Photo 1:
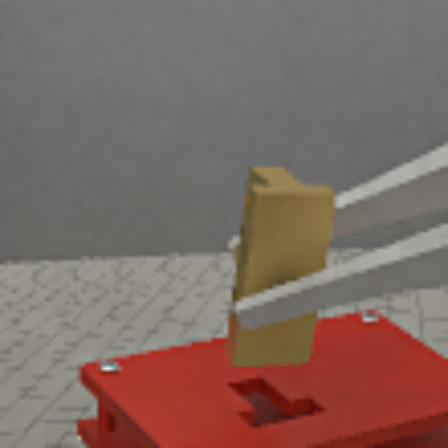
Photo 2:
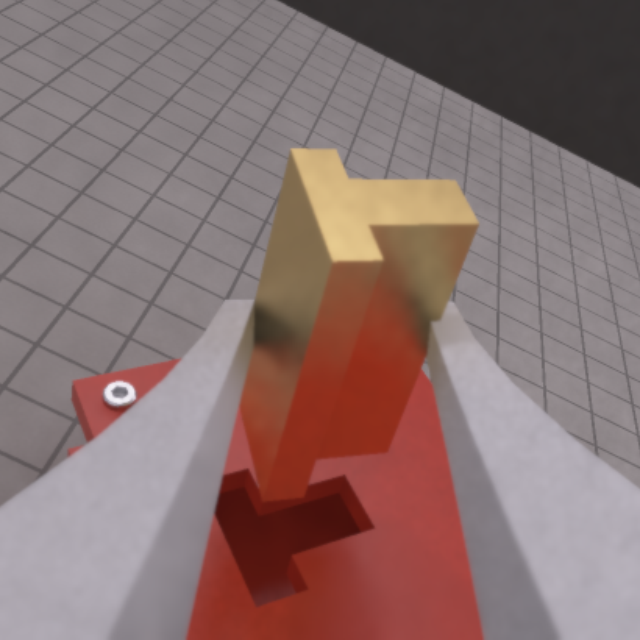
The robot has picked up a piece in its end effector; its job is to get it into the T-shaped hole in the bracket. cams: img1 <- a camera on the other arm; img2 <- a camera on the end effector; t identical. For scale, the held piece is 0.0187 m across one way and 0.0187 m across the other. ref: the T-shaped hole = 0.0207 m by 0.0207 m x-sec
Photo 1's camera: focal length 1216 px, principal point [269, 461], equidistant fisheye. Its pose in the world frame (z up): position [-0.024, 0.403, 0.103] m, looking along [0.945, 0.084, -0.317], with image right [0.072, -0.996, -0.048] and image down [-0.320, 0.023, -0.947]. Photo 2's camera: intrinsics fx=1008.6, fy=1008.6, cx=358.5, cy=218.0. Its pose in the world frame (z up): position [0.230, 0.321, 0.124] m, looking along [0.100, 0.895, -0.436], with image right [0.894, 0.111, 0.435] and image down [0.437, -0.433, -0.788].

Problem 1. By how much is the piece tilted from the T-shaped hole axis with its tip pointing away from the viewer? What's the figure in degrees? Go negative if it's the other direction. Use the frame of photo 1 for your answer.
-1

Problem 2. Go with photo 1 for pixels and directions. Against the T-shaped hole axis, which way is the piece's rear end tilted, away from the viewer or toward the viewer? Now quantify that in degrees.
Away, 1°

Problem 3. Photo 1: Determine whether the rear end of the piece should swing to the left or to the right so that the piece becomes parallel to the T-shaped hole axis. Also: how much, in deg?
Left, 2°

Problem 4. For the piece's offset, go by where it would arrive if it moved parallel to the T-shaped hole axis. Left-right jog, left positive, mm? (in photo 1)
-3.7 mm

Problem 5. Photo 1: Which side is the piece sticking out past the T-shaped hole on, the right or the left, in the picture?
left

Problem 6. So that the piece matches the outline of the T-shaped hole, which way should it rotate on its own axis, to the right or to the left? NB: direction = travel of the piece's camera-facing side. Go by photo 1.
Right

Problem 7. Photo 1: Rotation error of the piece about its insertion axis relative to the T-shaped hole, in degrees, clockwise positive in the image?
+11

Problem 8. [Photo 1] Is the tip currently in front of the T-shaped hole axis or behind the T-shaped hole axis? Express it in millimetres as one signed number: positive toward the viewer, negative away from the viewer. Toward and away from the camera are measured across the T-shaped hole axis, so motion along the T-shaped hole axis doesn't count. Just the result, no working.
0.4
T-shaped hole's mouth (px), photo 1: [266, 399]
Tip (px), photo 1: [256, 347]
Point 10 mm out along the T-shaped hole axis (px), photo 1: [271, 362]
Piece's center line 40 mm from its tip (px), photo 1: [280, 183]
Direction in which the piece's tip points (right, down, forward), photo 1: [-0.13, 0.86, 0.50]
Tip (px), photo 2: [315, 435]
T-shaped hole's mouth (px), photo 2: [295, 520]
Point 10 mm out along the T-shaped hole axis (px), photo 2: [308, 474]
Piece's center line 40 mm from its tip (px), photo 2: [388, 209]
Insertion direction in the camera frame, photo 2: [-0.21, 0.78, 0.59]
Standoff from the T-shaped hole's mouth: 13.7 mm
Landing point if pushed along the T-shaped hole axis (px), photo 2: [297, 498]
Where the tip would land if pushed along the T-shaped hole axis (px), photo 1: [251, 398]

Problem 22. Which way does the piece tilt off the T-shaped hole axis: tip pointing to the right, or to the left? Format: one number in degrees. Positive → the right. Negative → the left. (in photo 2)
-1
